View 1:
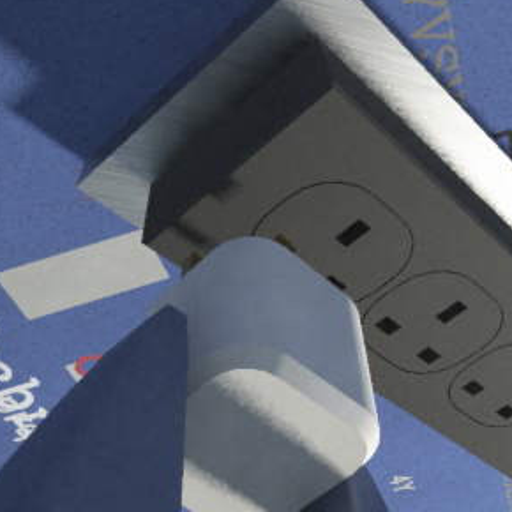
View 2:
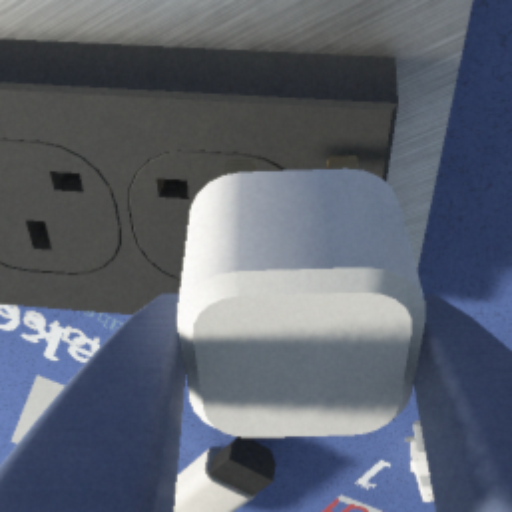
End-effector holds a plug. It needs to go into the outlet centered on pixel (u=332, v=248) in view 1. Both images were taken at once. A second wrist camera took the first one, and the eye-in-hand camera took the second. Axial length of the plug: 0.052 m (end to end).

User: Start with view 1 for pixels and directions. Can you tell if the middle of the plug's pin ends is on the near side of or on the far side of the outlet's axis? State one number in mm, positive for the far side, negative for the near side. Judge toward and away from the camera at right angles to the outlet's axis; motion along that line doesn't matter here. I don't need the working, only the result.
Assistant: -7.1
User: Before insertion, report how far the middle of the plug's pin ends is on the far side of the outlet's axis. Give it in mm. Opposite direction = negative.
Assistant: -7.1
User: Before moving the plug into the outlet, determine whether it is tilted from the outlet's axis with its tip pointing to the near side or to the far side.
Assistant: Far side
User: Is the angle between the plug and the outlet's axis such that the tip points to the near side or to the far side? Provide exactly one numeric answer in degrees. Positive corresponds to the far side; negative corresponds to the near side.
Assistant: +6
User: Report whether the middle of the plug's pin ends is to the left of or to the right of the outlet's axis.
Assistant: Left
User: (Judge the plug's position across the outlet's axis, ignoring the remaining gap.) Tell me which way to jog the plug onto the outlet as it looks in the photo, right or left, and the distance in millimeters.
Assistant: Right, 21.3 millimeters
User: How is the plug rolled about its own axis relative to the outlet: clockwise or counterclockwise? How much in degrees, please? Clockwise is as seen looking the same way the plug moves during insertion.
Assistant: Counterclockwise, 2°
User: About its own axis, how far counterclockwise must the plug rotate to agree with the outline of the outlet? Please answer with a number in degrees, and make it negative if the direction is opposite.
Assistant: -2
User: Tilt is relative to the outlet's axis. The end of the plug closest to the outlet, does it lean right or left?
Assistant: It leans right.
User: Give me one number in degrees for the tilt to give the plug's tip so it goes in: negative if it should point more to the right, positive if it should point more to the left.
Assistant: +4°
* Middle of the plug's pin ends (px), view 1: (254, 263)
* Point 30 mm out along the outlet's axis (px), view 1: (353, 339)
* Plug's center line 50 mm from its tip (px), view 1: (247, 444)
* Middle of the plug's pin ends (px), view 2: (290, 201)
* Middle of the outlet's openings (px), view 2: (219, 224)
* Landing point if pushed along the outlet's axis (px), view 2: (293, 183)
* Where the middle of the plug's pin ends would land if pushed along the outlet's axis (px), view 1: (253, 242)
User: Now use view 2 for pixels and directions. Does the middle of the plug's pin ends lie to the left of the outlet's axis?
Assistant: No
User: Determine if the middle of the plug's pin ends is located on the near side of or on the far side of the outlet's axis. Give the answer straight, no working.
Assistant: Near side
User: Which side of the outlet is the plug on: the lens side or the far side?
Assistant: the lens side
